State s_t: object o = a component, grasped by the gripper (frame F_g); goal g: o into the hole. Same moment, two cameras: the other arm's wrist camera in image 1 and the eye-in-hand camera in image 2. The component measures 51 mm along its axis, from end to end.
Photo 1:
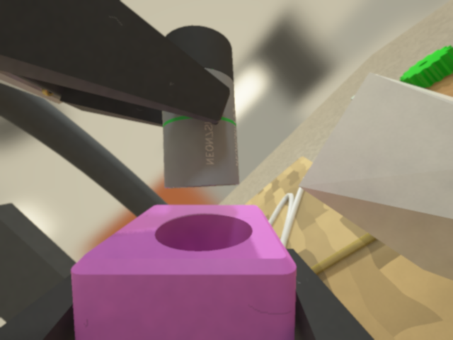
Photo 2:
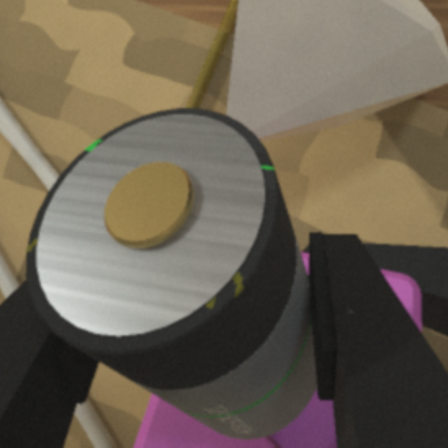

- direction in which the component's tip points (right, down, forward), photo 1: [0.05, 1.00, -0.08]
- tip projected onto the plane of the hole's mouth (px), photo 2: (254, 361)
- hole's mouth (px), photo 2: (320, 365)
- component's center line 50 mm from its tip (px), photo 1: (197, 52)
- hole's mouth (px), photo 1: (204, 228)
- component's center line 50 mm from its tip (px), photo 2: (151, 205)
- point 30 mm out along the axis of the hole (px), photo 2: (331, 309)

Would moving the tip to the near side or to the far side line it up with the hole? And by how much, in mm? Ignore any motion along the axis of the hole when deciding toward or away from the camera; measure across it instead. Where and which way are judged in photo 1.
near side, 12.5 mm

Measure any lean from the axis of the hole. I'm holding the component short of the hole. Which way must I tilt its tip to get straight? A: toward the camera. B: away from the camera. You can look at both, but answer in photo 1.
B

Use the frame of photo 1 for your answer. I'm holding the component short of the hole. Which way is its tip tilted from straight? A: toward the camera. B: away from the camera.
A
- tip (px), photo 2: (251, 344)

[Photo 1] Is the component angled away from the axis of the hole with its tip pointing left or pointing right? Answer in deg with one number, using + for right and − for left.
2

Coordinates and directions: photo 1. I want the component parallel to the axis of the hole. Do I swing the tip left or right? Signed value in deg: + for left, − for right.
2
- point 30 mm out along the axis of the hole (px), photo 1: (204, 125)
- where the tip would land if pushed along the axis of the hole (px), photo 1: (203, 215)
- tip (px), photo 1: (202, 186)

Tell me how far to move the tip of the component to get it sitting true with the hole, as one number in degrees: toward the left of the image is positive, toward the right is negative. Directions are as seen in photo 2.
9°

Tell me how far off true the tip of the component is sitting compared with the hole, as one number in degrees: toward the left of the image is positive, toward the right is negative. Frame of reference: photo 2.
-9°
